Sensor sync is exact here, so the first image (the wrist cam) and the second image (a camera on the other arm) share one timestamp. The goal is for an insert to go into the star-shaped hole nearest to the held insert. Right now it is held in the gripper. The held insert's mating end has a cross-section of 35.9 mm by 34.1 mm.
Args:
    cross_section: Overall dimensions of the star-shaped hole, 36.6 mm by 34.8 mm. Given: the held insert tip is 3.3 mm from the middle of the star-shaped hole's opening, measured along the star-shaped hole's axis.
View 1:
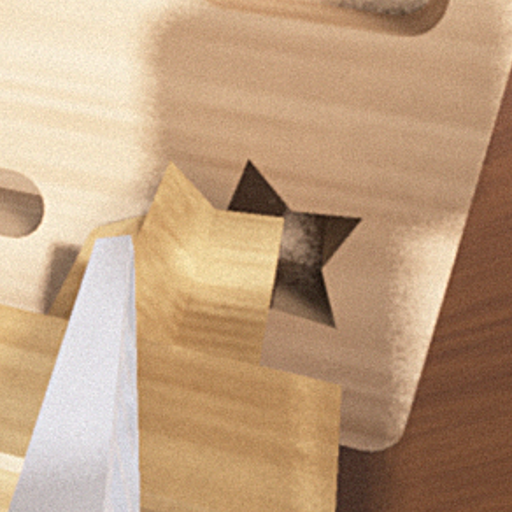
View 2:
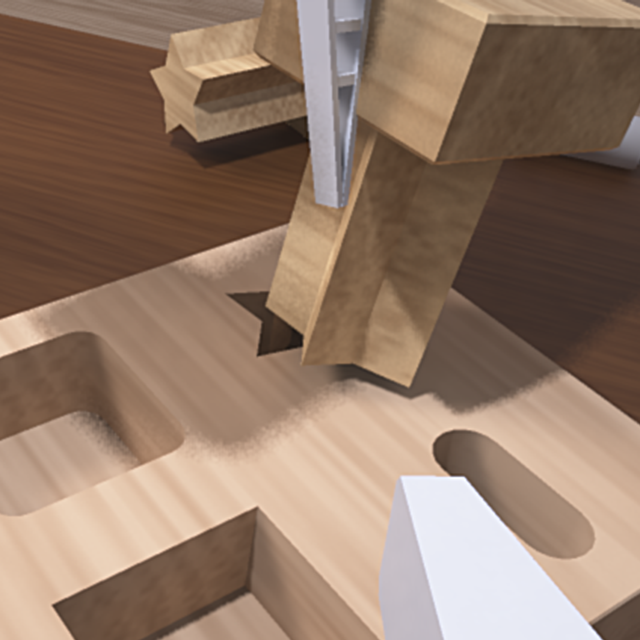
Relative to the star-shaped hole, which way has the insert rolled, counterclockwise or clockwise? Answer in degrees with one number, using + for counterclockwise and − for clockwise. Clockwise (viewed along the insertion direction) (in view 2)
-1
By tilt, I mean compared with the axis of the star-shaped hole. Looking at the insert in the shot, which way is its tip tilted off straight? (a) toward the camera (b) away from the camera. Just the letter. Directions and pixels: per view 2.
a
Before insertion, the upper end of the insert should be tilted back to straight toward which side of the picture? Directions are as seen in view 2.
Left
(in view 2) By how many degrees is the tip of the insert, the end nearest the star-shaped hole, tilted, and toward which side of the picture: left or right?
7° to the left
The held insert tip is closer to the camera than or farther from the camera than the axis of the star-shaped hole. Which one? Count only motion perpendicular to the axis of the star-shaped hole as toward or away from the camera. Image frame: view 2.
Closer
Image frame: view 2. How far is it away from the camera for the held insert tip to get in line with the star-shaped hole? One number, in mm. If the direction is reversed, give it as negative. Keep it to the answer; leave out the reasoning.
9
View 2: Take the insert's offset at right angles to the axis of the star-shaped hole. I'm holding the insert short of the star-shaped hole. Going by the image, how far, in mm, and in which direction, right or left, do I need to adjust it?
10 mm, left
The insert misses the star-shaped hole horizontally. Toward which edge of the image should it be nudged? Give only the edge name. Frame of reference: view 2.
left
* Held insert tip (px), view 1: (190, 250)
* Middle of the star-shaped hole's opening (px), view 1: (264, 257)
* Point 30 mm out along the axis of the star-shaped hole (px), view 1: (244, 338)
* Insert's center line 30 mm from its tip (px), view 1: (154, 359)
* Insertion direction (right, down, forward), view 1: [0.25, -0.35, 0.90]
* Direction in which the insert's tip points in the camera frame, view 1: [0.25, -0.52, 0.82]
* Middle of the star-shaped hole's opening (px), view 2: (306, 315)
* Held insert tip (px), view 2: (348, 336)
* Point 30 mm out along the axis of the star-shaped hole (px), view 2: (327, 197)
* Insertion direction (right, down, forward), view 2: [-0.05, 0.73, 0.68]
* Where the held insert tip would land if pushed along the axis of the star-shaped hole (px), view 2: (346, 348)
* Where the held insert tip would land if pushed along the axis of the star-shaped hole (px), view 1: (193, 243)
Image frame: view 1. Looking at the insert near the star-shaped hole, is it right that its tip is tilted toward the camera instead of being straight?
Yes
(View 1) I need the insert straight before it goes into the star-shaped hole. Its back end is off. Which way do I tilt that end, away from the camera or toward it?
Toward the camera.
